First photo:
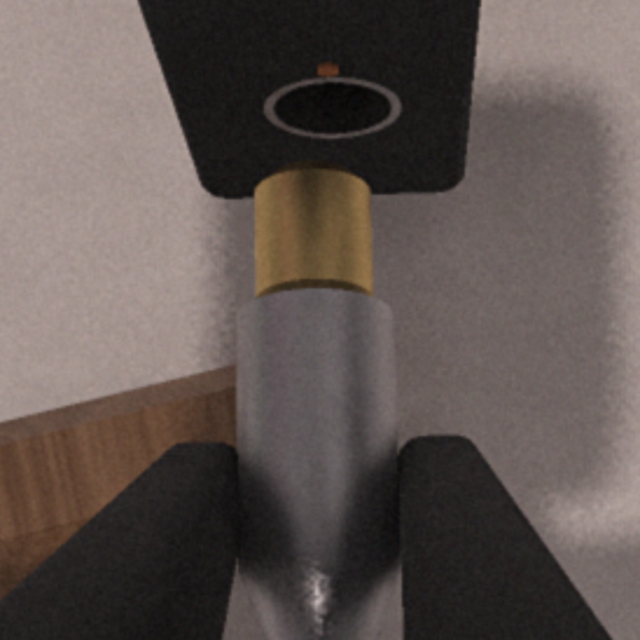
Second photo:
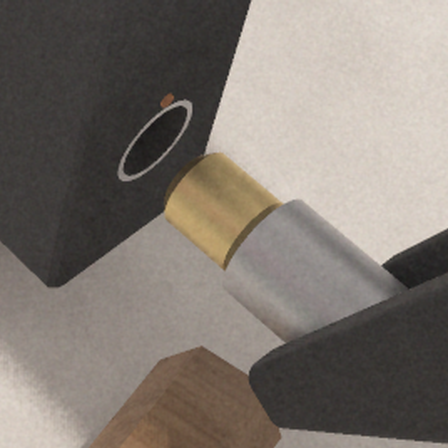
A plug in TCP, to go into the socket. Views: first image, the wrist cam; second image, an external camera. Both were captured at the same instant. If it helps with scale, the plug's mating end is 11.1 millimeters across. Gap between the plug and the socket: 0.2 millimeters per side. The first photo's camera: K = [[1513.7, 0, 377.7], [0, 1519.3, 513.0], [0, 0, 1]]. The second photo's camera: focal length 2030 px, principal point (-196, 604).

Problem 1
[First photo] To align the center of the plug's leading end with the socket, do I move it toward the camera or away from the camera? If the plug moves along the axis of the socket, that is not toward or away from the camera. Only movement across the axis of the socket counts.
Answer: Away
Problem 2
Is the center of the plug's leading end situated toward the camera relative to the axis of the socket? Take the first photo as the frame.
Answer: Yes
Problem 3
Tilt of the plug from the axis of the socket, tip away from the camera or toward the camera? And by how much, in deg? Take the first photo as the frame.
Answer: 3° away
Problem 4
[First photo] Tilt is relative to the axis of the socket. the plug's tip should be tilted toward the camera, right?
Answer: yes
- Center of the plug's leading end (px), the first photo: (312, 178)
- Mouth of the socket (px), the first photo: (332, 108)
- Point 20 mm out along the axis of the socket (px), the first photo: (336, 306)
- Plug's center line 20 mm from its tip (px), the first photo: (316, 379)
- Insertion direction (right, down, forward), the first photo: [-0.02, -0.98, 0.18]
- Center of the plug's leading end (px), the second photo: (186, 179)
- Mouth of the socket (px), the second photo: (155, 141)
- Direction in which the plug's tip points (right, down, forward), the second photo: [-0.64, -0.68, 0.36]
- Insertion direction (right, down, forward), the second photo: [-0.64, -0.70, 0.31]
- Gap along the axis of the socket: 8 mm
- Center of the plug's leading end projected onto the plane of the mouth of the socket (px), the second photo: (145, 142)
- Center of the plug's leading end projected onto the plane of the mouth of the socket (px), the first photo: (311, 102)
